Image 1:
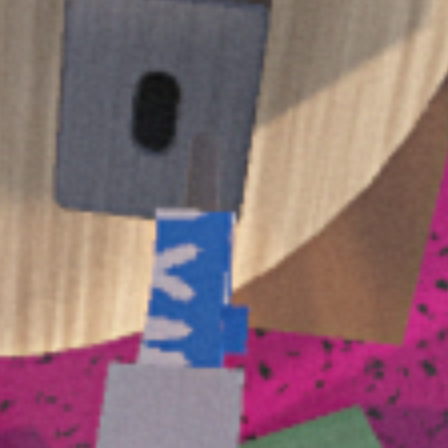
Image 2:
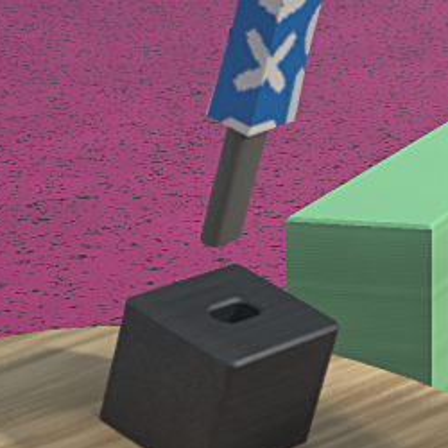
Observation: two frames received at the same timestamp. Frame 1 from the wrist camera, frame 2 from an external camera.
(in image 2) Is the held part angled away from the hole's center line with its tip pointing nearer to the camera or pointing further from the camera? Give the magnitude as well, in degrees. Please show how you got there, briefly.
If it were straight, the held part would be seen about 66° from end-on
It's seen about 66° from end-on
Its back end leans 66 - 66 = 0°
Answer: 0 degrees

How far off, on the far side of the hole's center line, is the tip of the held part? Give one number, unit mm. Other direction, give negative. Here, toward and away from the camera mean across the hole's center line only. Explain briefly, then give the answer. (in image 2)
Image 2: tip at (220, 238), hole at (235, 310)
Image 1: tip at (205, 166), hole at (156, 114)
Let g be the gap along the axis, d the offset away from image 2's camera, and s the offset to the right in image 2
s ≈ -3.6 mm
In image 2 it looks 7.4 mm out along the axis: 0.9 g + 0.44 d = 7.4
In image 1 it looks 4.5 mm across the axis (right is positive): 0.6 d - 0.8 s = 4.5
Solving: g = 6.9 mm, d = 2.7 mm
Answer: 2.7

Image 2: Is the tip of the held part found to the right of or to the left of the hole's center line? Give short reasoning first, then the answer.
Tip at (220, 238), hole at (235, 310)
Gap along the axis ≈ 6.9 mm
Pushed straight in, it lands at (206, 291)
Its miss has a component of 32.0 px to the left
Scale that way ≈ 8.88 px/mm
Offset = 32.0 / 8.88 = 3.6 mm
Answer: Left

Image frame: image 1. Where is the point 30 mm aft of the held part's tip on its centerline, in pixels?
(180, 385)

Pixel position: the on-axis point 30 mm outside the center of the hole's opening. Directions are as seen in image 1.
(125, 317)

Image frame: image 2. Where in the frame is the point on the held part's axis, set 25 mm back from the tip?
(272, 29)

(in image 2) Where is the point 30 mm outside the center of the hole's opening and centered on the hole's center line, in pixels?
(299, 63)

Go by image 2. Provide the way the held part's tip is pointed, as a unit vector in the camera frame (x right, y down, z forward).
[-0.22, 0.84, 0.49]

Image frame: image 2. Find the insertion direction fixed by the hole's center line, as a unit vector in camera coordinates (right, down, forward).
[-0.22, 0.84, 0.49]

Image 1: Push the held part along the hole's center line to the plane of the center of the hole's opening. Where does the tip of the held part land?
(210, 124)
